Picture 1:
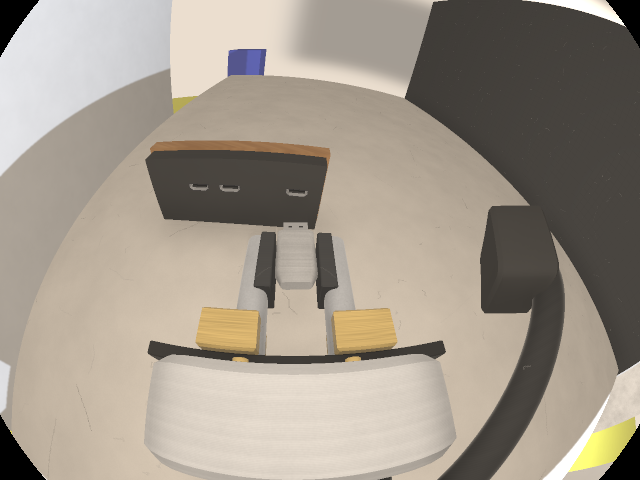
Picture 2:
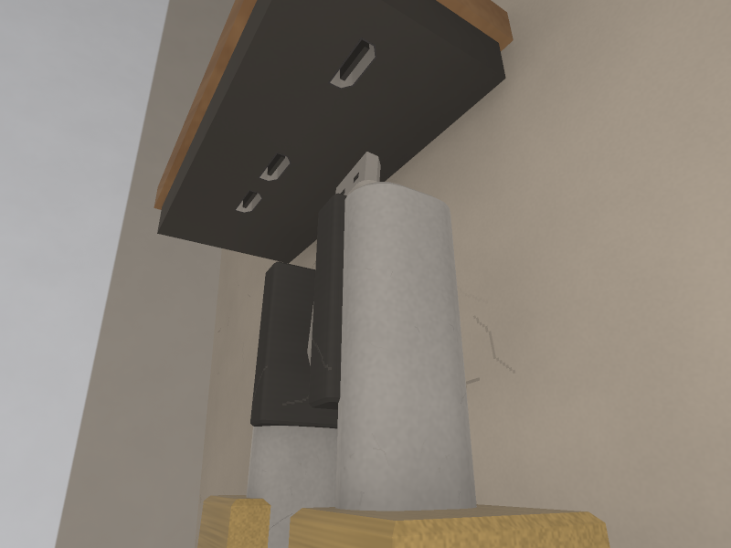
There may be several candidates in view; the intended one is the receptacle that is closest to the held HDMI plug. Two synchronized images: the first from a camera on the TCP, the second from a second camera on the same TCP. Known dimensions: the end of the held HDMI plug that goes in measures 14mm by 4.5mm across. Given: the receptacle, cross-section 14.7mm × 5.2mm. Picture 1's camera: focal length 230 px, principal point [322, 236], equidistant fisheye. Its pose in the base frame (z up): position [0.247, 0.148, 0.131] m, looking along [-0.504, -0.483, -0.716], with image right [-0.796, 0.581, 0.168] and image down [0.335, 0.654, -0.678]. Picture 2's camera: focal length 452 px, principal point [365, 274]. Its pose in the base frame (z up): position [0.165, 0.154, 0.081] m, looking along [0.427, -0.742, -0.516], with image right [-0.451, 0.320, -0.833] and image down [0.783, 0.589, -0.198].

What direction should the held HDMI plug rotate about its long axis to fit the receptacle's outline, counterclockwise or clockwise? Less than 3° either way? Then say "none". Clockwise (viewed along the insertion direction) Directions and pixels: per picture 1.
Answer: clockwise

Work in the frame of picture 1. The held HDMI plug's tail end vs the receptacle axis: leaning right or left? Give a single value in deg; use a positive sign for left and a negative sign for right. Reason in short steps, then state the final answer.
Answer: Tip at [295, 225]
30 mm back along its center line: [296, 262]
If it were straight, that would be at [294, 266]
The difference has a component of 1.4 px right
At about 1.99 px/mm, that's 1.4 / 1.99 = 0.7 mm
Its tail end leans asin(0.7 / 30) = 1° that way, so its tip points left
Answer: -1

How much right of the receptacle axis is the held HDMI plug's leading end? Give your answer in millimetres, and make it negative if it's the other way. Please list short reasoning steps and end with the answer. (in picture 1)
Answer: Tip at [295, 225], receptacle at [296, 193]
Gap along the axis ≈ 30.8 mm
Pushed straight in, it lands at [296, 194]
Its miss has a component of 0.1 px left
Scale that way ≈ 1.45 px/mm
Offset = 0.1 / 1.45 = 0.1 mm
Answer: -0.1

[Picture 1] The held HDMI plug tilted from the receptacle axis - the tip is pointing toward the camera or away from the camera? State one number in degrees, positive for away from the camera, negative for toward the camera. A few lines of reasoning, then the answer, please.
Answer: If it were straight, the held HDMI plug would be seen about 44° from end-on
It's seen about 38° from end-on
Its tail end leans 44 - 38 = 6° toward the camera, so its tip points away from the camera
Answer: +6

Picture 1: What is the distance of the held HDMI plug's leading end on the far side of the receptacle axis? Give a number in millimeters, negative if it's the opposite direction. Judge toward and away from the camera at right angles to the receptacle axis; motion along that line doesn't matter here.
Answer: +0.8

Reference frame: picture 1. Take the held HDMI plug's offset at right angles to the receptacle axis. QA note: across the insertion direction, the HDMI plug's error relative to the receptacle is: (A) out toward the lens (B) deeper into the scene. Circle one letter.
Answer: B
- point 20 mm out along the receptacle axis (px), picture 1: [296, 212]
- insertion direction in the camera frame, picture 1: [-0.06, -0.73, 0.68]
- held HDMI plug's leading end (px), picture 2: [360, 173]
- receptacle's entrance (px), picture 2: [354, 66]
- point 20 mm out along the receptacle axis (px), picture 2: [355, 132]
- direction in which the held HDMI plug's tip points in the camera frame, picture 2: [0.06, -0.88, 0.47]
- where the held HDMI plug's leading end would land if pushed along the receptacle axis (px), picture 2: [357, 68]
